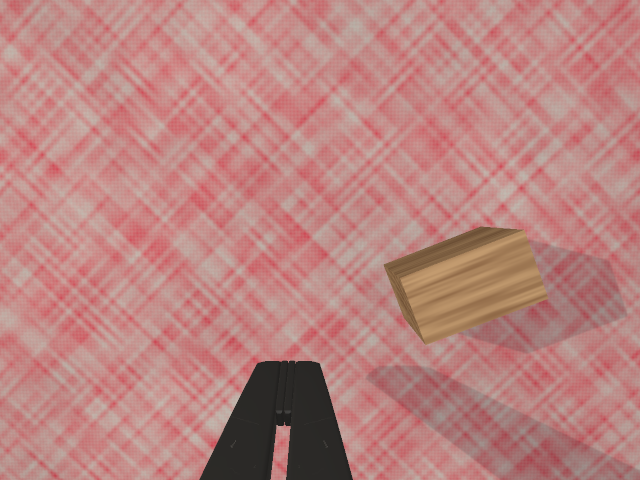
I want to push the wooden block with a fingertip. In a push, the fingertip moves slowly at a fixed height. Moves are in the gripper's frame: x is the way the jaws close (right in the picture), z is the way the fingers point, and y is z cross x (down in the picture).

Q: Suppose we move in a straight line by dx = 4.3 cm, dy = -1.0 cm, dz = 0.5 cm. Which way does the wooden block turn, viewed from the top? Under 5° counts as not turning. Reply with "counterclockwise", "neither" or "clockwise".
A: counterclockwise

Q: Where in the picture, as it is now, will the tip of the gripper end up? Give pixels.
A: (432, 330)

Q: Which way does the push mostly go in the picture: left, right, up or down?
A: right
